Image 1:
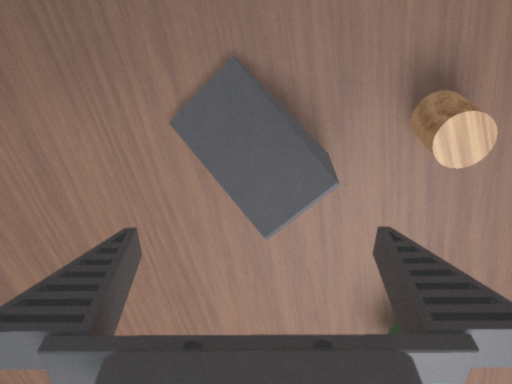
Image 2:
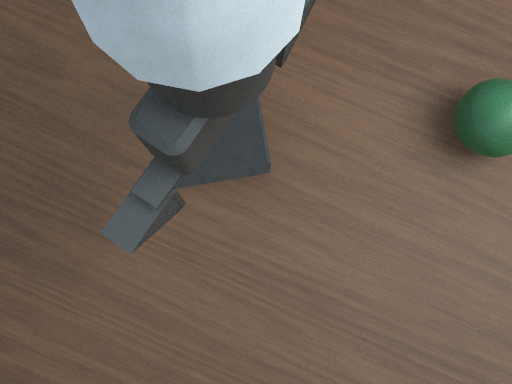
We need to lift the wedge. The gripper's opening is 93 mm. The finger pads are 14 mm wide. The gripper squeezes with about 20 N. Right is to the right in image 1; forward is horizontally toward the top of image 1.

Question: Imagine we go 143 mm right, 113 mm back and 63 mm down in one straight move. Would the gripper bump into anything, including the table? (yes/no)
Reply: yes
